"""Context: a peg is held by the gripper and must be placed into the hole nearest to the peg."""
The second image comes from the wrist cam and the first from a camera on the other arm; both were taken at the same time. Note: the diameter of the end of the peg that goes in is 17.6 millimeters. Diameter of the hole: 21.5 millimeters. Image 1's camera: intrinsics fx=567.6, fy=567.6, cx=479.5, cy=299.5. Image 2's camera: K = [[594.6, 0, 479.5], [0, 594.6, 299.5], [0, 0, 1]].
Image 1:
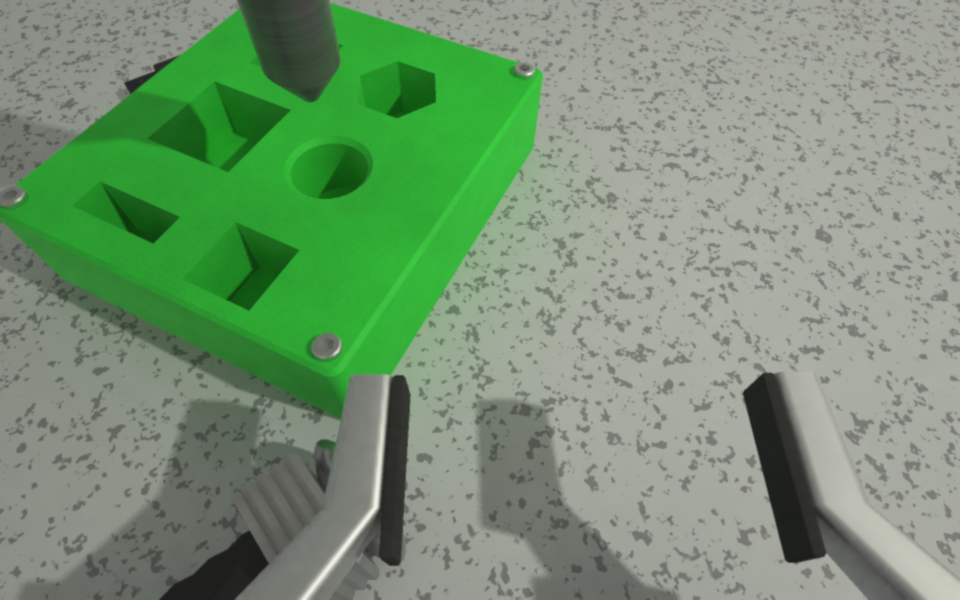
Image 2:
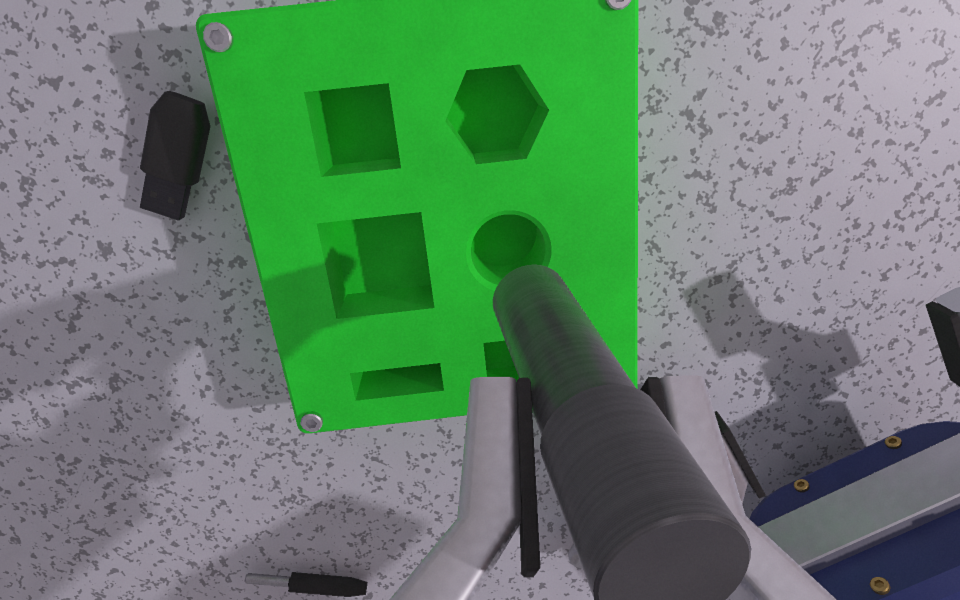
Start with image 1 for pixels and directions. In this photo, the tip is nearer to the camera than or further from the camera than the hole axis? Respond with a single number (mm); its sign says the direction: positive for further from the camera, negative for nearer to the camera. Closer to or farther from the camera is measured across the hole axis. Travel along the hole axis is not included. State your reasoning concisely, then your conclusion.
Image 1: tip at (310, 94), hole at (328, 166)
Image 2: tip at (520, 280), hole at (508, 252)
Let g be the gap along the axis, d the offset away from image 1's camera, and s the offset to the right in image 1
s ≈ 0.4 mm
In image 1 it looks 17.2 mm out along the axis: 0.73 g + 0.69 d = 17.2
In image 2 it looks 7.4 mm out along the axis: 0.32 g - 0.8 d - 0.5 s = 7.4
Solving: g = 23.6 mm, d = -0.1 mm
Answer: -0.1
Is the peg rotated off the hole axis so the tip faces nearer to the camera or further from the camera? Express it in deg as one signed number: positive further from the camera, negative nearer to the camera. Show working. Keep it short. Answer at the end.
If it were straight, the peg would be seen about 53° from end-on
It's seen about 46° from end-on
Its rear end leans 53 - 46 = 7° nearer to the camera, so its tip points further from the camera
Answer: 7
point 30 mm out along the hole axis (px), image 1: (302, 71)
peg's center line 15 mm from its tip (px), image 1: (296, 43)
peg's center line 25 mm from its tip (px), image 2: (546, 330)
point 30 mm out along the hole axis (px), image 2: (521, 290)
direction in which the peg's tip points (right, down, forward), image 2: [-0.16, -0.45, 0.88]
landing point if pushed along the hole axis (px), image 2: (510, 251)
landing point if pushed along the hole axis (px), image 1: (330, 166)
